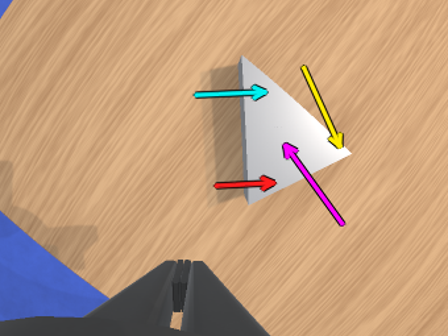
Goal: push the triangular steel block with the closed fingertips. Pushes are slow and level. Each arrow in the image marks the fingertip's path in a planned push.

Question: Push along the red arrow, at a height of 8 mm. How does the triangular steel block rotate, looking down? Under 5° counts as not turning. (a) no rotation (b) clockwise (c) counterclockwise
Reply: c
